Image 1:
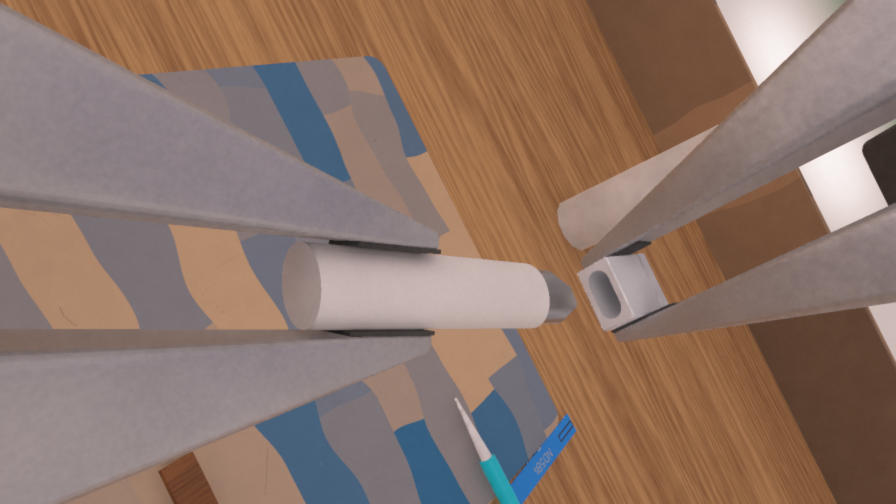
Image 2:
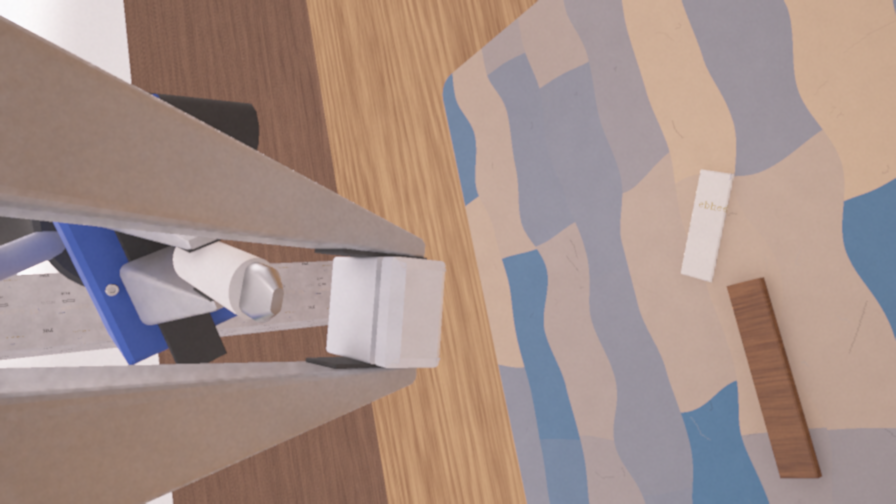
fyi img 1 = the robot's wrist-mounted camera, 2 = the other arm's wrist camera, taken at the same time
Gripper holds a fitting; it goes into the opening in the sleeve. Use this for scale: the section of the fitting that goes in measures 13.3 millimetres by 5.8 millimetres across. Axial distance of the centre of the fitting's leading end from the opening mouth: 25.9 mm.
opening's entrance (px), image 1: [604, 294]
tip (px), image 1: [570, 297]
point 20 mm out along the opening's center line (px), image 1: [564, 301]
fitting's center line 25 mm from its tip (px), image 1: [501, 294]
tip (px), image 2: [277, 301]
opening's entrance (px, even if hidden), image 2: [354, 305]
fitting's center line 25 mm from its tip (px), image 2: [242, 282]
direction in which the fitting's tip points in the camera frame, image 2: [0.57, 0.13, -0.81]
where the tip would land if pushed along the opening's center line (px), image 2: [327, 308]
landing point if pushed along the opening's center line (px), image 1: [622, 288]
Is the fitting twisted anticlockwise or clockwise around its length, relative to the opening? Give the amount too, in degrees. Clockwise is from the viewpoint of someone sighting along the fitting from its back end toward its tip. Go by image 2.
anticlockwise, 3°
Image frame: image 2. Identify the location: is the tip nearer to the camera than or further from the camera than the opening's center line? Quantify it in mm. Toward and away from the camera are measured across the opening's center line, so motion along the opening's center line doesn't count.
nearer, 5.7 mm
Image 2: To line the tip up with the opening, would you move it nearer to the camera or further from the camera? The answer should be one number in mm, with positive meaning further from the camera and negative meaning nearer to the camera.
5.7
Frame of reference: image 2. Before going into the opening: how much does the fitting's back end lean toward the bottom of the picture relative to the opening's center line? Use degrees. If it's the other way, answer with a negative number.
-8
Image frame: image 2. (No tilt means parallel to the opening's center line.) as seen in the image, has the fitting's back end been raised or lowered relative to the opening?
it's been raised.
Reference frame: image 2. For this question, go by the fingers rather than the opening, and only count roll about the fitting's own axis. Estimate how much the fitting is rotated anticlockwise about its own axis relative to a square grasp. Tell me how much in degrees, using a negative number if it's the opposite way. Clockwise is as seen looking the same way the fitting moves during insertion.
31
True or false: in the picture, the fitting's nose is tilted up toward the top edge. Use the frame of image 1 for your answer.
False
